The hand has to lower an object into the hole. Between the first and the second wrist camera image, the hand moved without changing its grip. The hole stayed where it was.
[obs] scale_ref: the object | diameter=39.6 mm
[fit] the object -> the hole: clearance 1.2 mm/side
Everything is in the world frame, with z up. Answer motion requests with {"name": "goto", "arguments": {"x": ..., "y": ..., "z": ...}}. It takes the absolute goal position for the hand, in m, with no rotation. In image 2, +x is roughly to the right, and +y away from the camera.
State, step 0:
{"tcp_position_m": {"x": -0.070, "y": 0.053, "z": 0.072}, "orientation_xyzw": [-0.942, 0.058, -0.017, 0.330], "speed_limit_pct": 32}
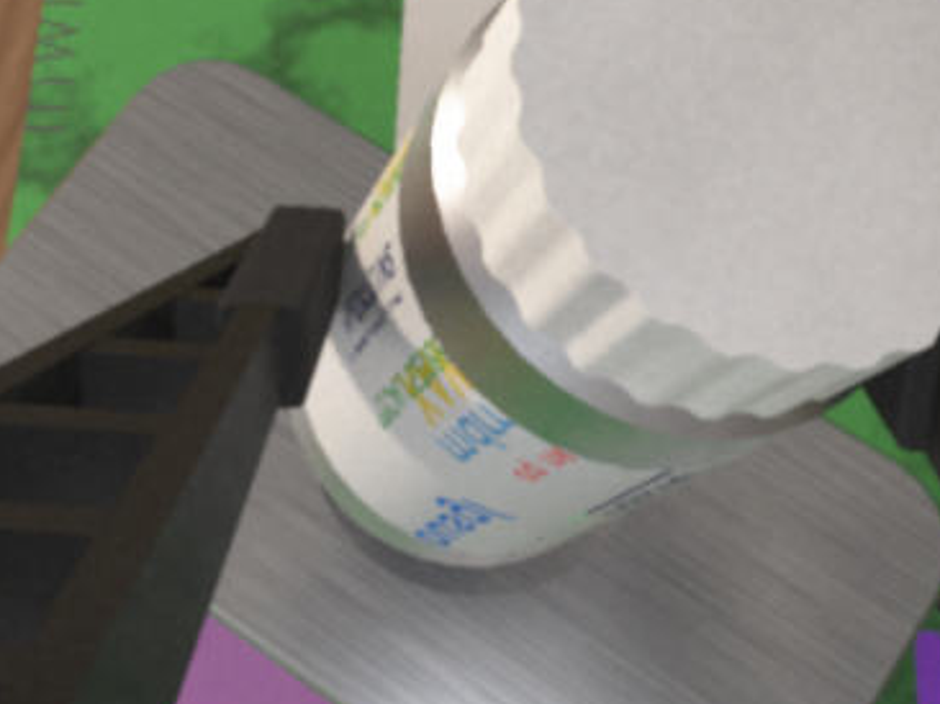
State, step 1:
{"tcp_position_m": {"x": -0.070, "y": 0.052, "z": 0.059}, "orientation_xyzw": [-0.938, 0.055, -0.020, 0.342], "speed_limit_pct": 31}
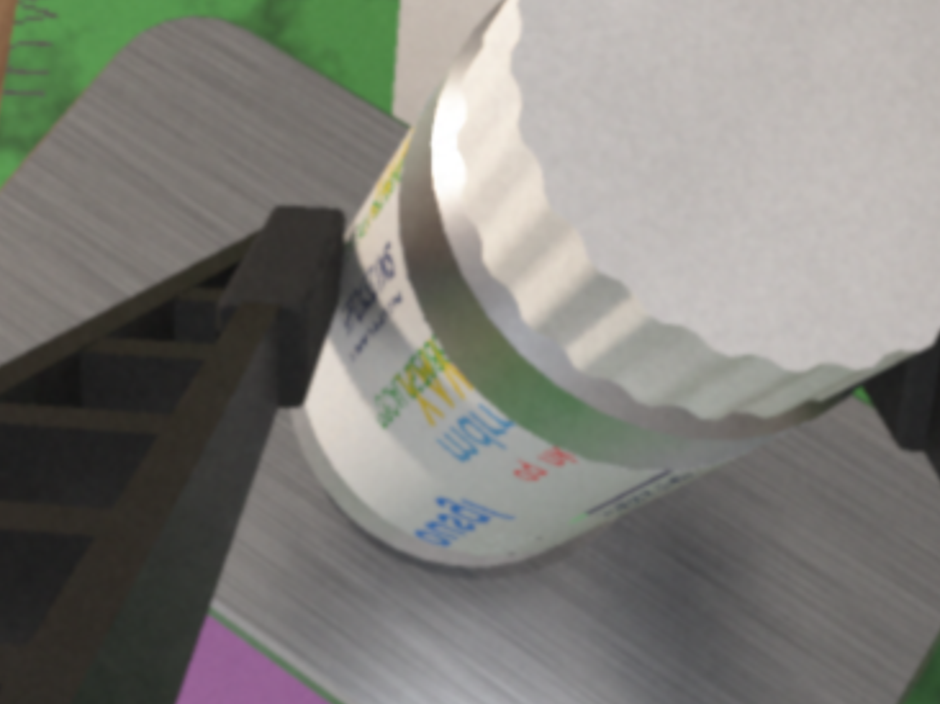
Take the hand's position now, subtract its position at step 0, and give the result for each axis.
{"x": 0.000, "y": -0.001, "z": -0.013}
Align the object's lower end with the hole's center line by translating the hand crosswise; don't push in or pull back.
{"name": "goto", "arguments": {"x": -0.067, "y": 0.054, "z": 0.059}}
